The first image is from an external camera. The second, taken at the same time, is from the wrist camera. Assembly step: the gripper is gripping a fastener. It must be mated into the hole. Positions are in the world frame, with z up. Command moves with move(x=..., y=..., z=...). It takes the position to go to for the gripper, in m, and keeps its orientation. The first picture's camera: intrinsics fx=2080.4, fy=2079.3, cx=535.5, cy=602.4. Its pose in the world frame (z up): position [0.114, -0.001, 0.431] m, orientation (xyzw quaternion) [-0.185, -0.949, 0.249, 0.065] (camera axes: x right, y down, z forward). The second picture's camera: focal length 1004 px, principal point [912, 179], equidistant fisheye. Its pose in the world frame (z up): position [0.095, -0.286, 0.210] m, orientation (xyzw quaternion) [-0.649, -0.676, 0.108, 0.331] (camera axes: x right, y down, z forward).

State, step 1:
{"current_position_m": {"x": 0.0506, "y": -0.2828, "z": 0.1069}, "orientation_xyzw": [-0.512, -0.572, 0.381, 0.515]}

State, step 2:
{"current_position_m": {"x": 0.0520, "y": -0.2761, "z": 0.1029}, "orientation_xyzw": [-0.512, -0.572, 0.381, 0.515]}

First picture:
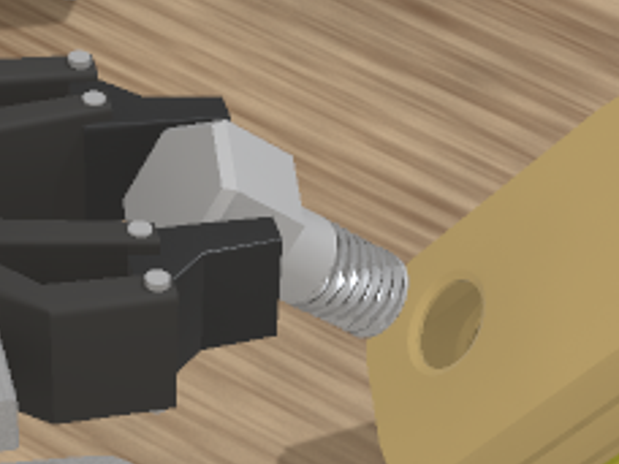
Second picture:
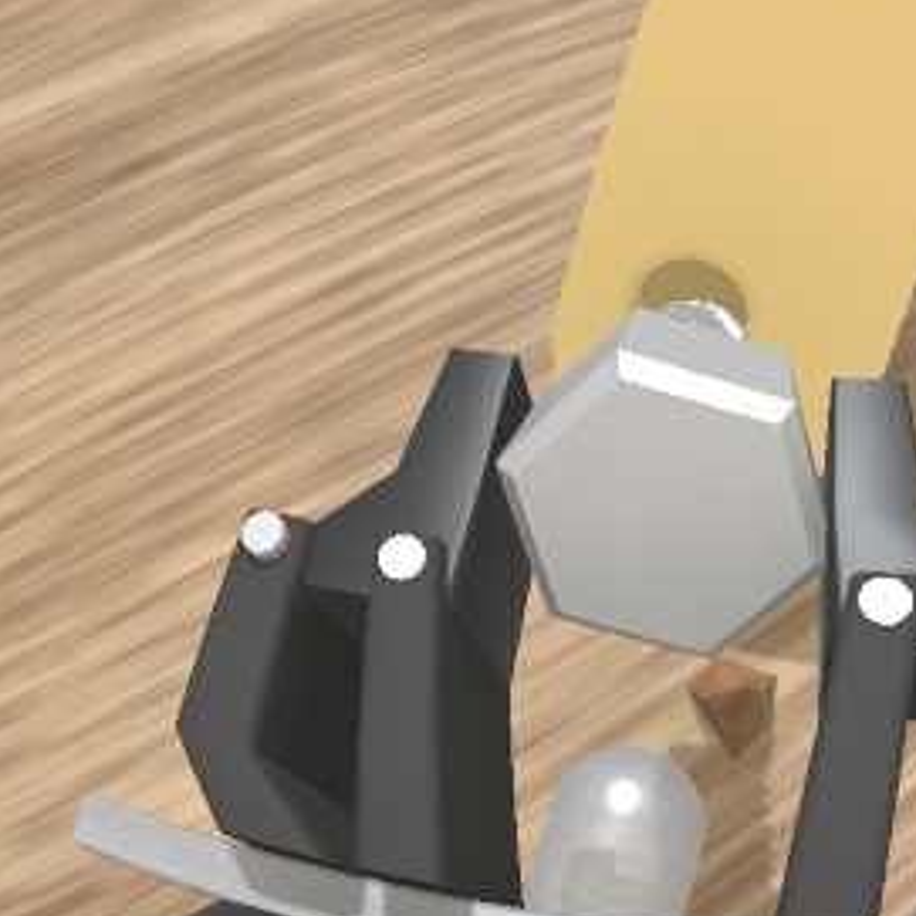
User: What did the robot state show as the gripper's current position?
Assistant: {"x": 0.0520, "y": -0.2761, "z": 0.1029}

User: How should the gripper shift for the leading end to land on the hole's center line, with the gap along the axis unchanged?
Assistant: move(x=0.0520, y=-0.2792, z=0.1022)
